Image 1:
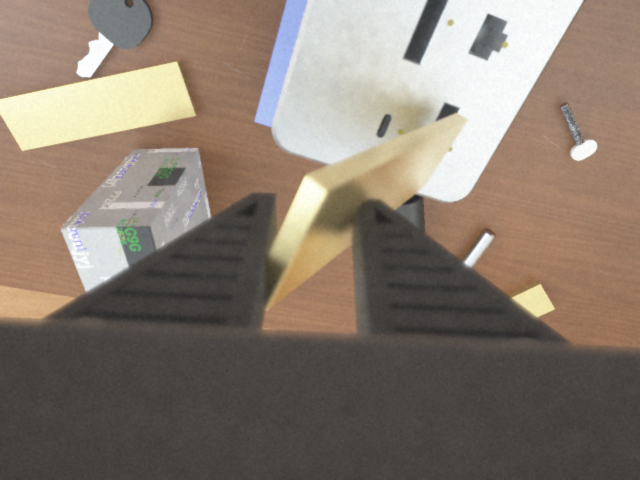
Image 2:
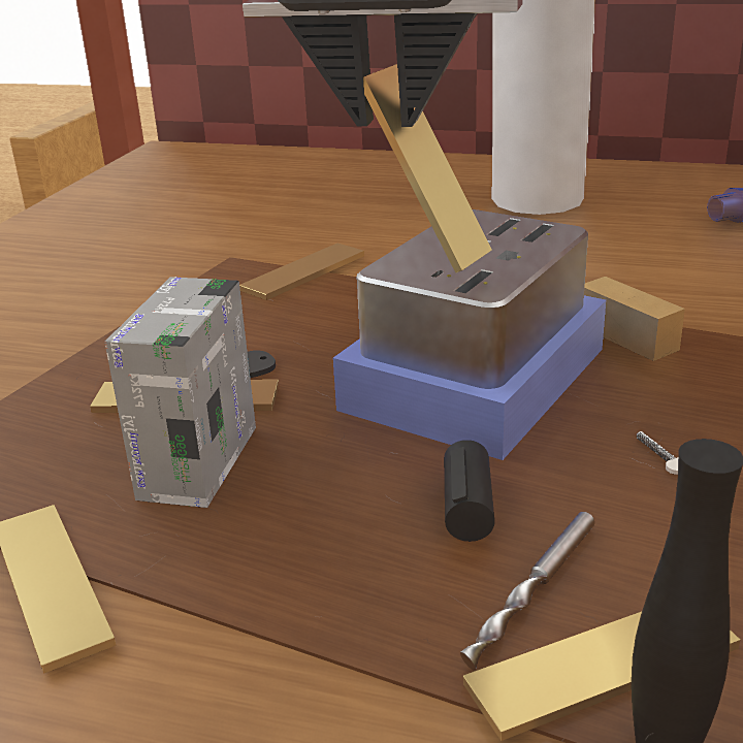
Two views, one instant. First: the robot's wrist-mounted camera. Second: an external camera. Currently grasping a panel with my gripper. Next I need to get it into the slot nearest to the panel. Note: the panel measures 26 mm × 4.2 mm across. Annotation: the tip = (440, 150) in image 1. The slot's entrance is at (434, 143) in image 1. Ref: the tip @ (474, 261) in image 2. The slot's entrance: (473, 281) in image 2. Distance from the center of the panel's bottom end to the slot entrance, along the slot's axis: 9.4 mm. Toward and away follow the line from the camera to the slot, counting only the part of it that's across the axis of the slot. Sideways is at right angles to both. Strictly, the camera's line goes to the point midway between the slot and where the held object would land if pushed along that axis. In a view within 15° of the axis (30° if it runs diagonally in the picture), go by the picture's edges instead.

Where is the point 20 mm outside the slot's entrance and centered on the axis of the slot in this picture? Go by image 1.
(447, 166)

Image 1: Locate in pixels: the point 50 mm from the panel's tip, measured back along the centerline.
(386, 185)

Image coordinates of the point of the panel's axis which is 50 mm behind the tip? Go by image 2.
(424, 163)

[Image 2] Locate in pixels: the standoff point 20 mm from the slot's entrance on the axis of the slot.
(474, 240)

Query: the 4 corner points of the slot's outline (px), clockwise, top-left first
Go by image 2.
(453, 290), (481, 269), (492, 272), (465, 292)

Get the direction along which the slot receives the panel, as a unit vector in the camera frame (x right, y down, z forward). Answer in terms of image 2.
[0.04, 0.88, 0.48]

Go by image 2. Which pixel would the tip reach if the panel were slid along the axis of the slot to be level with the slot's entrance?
(474, 280)

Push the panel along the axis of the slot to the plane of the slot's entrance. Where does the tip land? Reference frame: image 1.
(434, 140)

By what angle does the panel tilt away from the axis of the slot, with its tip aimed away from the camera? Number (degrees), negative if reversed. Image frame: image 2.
-15.3

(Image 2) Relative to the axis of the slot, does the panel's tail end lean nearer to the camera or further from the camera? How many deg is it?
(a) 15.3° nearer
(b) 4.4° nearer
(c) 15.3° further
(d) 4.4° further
c

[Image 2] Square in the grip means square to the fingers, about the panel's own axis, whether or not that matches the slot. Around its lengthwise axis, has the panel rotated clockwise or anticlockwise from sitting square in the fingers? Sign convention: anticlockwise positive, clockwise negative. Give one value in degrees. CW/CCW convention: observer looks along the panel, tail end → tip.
-23.9

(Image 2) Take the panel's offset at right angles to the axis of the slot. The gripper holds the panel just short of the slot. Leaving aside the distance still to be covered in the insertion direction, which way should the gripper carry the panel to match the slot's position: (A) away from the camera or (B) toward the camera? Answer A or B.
B

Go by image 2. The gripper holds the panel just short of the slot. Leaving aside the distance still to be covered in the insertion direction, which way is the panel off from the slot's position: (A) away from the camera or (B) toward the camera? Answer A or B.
A

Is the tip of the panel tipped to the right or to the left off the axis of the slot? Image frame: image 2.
Right

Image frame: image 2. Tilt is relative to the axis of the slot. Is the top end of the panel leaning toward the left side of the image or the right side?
Left side

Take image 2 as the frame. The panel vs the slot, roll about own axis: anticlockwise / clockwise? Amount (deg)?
Clockwise, 5.4°
